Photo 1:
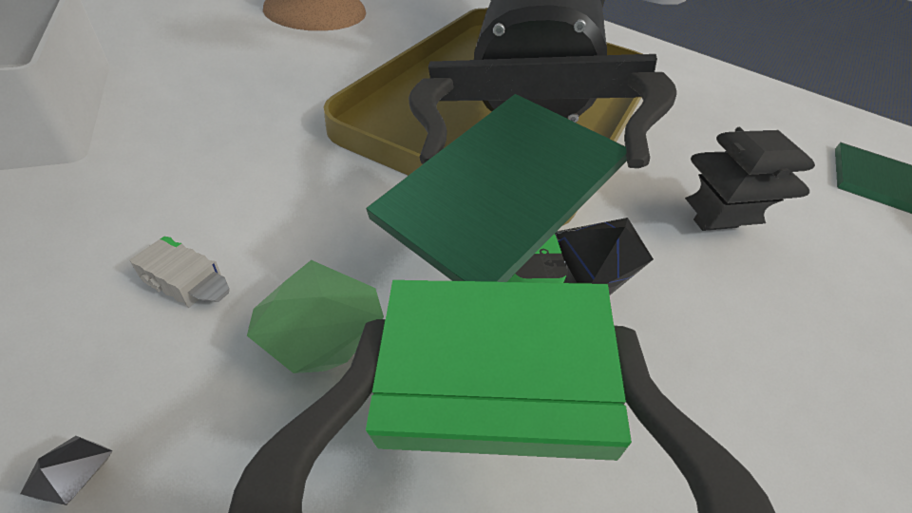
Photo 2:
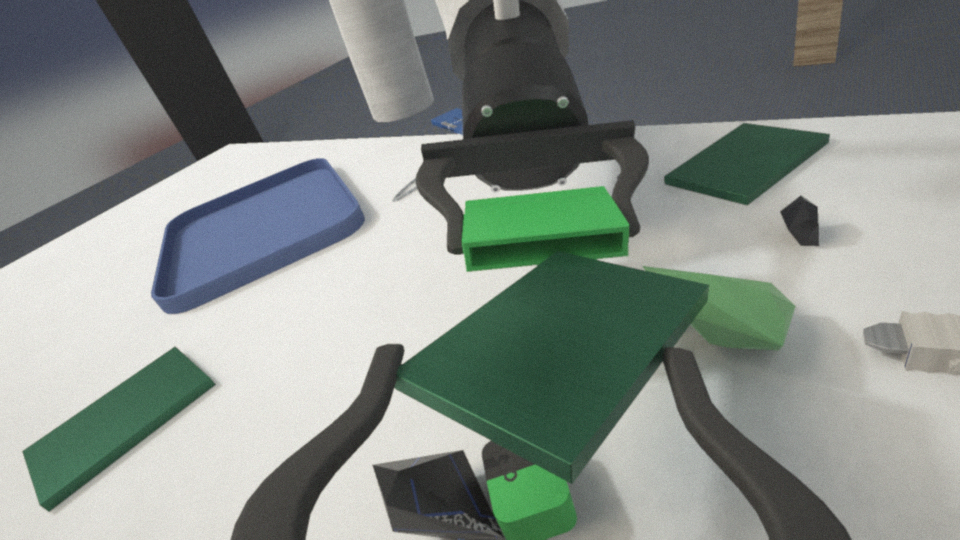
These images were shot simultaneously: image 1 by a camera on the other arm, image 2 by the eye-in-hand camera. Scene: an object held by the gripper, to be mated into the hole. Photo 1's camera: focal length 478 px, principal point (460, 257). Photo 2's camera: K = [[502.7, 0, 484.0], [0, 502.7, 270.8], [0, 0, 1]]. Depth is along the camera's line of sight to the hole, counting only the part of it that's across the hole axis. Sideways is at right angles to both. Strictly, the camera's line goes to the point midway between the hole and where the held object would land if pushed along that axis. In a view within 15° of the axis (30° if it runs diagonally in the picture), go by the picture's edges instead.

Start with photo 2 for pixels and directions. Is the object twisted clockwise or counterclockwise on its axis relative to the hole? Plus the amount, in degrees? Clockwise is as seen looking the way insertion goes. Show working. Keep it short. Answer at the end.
Across its tip, its midline runs from (558, 257) to (708, 292)
Matched to the hole, that would run from (558, 257) to (708, 293)
So it's rolled about 0°
So: 0 degrees
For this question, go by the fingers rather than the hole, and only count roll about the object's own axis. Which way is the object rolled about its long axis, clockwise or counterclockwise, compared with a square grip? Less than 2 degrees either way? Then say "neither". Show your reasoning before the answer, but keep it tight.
Across its tip, its midline runs from (558, 257) to (708, 292)
Square in the fingers, that would run from (558, 252) to (707, 298)
So it's rolled about 4° counterclockwise
So: Counterclockwise
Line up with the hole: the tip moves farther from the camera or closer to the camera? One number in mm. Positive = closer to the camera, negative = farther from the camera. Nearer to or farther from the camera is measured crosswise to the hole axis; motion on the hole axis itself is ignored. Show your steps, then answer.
Photo 2: tip at (626, 273), hole at (545, 249)
Photo 1: tip at (421, 253), hole at (498, 293)
Let g be the gap along the axis, d the offset away from photo 2's camera, and s the offset to the right in photo 2
s ≈ 22.9 mm
In photo 2 it looks 14.5 mm out along the axis: 0.46 g + 0.88 d - 0.12 s = 14.5
In photo 1 it looks 12.3 mm out along the axis: 0.84 g - 0.52 d + 0.16 s = 12.3
Solving: g = 16.9 mm, d = 10.7 mm
So: +10.7
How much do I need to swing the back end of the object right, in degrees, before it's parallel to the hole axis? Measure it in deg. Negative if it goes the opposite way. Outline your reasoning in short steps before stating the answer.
Tip at (626, 273)
50 mm back along its center line: (545, 350)
If it were straight, that would be at (676, 369)
The difference has a component of 115.5 px left
At about 3.87 px/mm, that's 115.5 / 3.87 = 29.8 mm
Its back end leans asin(29.8 / 50) = 37° that way, so its tip points right
So: +37
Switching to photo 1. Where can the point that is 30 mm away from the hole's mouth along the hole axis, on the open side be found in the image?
(499, 217)
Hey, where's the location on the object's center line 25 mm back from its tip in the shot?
(472, 209)
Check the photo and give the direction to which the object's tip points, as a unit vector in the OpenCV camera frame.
[-0.68, 0.62, -0.40]
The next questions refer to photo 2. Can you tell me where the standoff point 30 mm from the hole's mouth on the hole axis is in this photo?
(556, 291)
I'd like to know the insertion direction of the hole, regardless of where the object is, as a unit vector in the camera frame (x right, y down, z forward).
[0.00, -0.48, 0.88]
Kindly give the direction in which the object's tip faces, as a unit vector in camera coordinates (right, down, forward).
[0.63, -0.41, 0.66]
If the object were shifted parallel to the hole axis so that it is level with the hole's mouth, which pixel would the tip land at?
(614, 251)
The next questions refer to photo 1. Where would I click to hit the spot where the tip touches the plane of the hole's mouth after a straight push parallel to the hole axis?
(414, 297)
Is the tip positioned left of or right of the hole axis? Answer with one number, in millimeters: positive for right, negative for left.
-24.6
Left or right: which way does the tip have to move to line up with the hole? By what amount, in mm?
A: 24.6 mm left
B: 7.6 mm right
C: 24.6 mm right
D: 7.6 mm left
C
